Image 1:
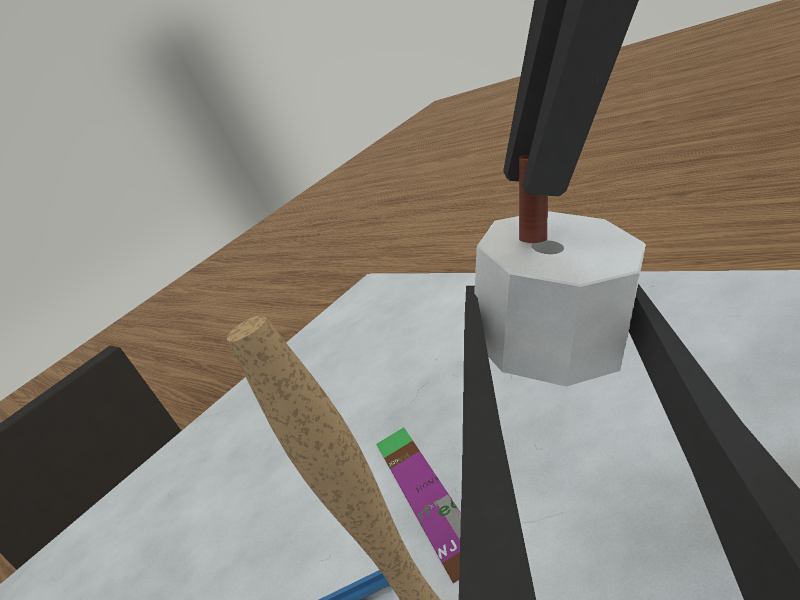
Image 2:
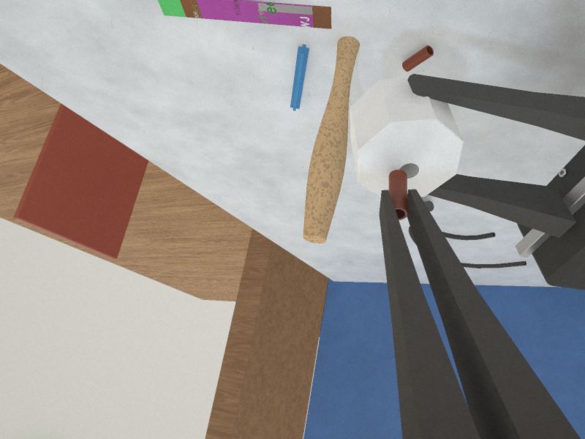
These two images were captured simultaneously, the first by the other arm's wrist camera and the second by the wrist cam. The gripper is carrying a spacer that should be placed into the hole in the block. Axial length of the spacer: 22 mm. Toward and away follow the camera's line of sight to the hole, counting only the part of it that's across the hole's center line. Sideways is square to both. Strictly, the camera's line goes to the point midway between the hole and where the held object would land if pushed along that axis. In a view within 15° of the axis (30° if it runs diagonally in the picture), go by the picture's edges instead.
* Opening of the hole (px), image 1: (547, 247)
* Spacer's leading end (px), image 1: (533, 238)
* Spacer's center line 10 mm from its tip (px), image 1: (533, 203)
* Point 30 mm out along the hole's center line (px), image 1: (560, 137)
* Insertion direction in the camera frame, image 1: [0.01, 0.86, 0.51]
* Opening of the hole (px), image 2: (408, 171)
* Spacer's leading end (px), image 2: (397, 176)
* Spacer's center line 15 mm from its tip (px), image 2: (397, 201)
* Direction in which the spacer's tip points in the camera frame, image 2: [0.14, -0.73, 0.67]
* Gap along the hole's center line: 0.8 mm
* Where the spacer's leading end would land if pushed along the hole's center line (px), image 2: (397, 175)
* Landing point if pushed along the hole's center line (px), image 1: (532, 241)
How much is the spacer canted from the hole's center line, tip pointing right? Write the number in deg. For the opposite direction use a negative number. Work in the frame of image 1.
+5
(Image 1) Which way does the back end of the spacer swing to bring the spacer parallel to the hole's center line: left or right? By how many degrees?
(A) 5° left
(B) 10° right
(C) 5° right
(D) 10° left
C
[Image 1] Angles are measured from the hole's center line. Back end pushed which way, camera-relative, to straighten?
Toward the camera.
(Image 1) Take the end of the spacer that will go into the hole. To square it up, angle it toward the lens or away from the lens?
Away from the lens
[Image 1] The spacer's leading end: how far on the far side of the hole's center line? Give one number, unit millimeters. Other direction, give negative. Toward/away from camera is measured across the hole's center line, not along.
+2.7
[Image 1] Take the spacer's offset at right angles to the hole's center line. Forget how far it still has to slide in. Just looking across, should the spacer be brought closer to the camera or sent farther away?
closer
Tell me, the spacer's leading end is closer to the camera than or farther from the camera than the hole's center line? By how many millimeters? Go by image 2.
0.6 mm farther
